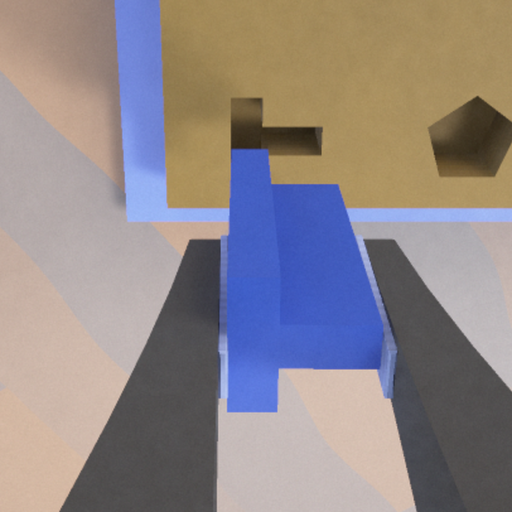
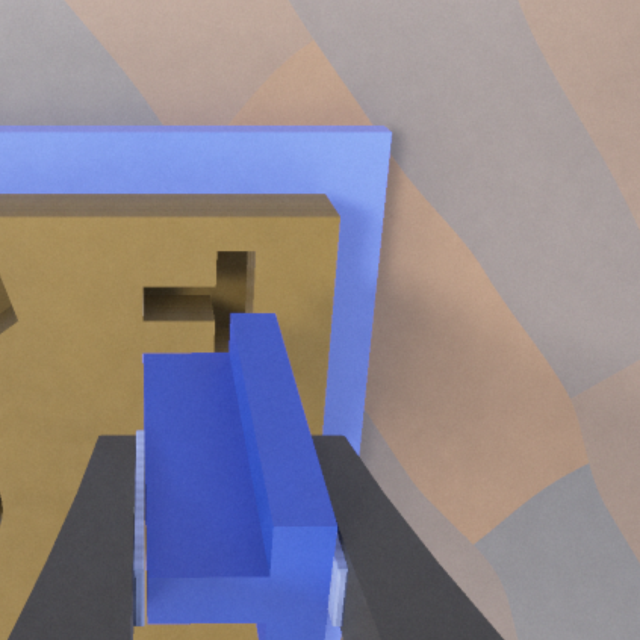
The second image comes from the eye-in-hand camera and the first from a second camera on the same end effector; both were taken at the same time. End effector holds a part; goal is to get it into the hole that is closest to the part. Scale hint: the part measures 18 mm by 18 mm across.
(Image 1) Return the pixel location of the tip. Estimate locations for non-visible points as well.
(284, 200)
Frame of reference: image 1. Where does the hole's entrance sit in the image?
(276, 141)
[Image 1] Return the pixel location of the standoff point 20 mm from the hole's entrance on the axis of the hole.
(281, 181)
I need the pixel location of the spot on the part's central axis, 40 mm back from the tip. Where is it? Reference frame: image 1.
(299, 312)
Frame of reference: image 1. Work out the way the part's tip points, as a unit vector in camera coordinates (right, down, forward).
[0.01, -0.36, 0.93]
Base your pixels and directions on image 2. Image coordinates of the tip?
(207, 371)
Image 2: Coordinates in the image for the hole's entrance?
(198, 304)
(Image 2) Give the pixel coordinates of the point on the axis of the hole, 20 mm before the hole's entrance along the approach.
(204, 351)
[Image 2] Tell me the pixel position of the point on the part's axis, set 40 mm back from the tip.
(231, 547)
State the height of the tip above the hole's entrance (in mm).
27.7 mm
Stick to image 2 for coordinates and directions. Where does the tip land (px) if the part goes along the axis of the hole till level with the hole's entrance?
(198, 303)
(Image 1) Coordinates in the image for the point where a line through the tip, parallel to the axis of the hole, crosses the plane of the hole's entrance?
(276, 142)
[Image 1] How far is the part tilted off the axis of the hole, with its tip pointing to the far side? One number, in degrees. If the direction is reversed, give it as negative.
4
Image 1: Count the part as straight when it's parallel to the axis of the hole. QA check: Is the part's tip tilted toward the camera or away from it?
The tip is tilted 4° away from the camera.
